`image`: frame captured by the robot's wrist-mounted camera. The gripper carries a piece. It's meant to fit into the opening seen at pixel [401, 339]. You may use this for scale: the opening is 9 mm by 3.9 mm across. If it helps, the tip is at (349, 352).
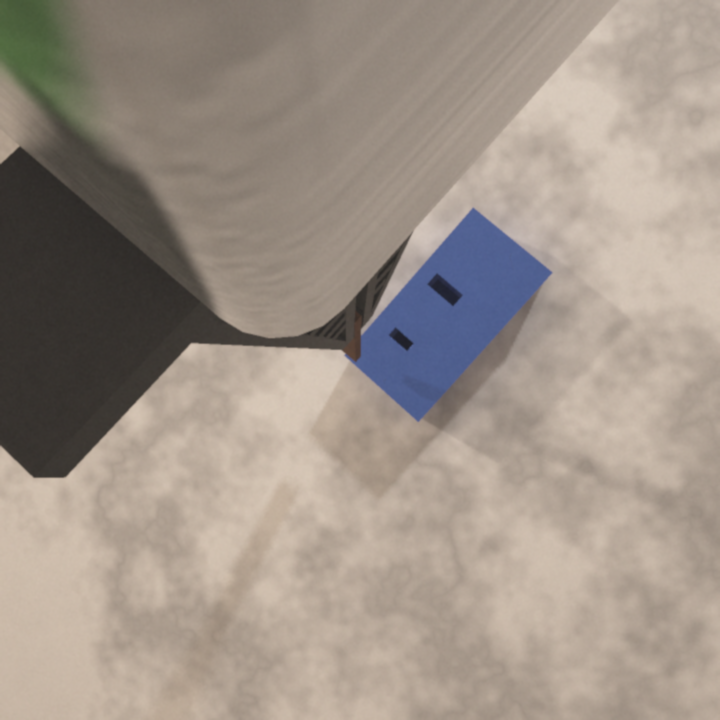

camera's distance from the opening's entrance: 21.1 cm
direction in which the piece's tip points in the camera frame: [0.00, 0.20, 0.98]
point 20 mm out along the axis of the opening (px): (396, 336)
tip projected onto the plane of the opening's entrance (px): (355, 353)
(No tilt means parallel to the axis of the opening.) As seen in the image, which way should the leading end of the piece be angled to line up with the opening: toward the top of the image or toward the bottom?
top
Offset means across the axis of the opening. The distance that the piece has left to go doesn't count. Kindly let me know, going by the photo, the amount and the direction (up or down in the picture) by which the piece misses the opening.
Down, 5 mm
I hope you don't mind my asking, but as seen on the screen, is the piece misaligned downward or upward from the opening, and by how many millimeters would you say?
Downward, 5 mm
